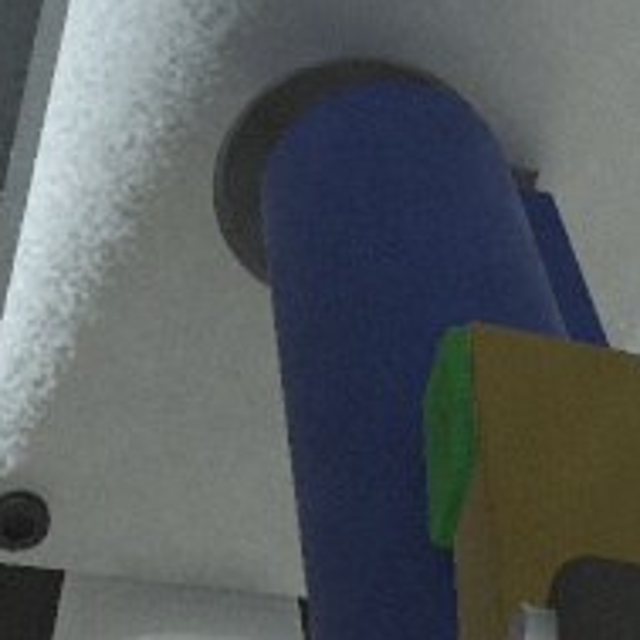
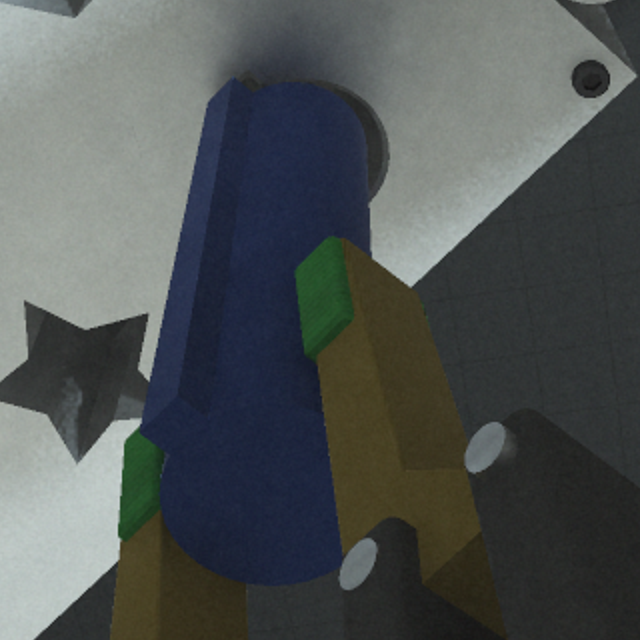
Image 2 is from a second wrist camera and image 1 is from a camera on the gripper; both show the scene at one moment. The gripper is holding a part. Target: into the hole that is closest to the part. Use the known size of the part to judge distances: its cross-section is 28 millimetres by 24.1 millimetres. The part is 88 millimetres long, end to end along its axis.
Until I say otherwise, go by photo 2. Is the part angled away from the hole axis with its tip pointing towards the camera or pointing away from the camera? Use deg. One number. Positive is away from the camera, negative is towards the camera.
-0.4
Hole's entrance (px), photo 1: [355, 184]

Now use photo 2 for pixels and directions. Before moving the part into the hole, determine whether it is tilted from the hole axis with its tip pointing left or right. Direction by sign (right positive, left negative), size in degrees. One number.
-0.6
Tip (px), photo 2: [293, 149]
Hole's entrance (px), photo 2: [307, 154]

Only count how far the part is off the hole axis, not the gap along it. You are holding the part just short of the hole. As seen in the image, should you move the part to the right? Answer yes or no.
Yes
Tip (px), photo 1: [386, 194]
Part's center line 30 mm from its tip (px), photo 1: [420, 343]
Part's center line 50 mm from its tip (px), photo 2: [283, 311]
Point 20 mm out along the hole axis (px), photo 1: [377, 278]

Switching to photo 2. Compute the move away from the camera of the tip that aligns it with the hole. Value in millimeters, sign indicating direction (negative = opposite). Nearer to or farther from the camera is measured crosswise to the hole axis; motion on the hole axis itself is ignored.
1.6

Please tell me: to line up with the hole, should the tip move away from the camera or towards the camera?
Away
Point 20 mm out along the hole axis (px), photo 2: [303, 210]
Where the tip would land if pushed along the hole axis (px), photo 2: [294, 145]
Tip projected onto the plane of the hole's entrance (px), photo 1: [384, 187]
